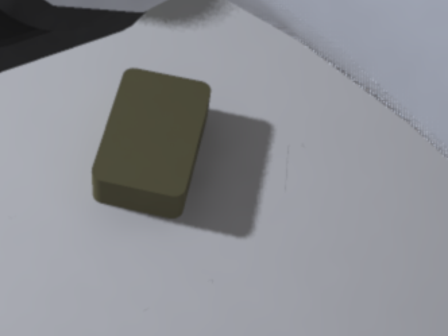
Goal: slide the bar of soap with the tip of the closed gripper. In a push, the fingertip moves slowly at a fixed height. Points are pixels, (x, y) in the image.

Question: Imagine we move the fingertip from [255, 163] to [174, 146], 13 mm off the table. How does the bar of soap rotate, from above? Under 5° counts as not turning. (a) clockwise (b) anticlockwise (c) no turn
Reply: c
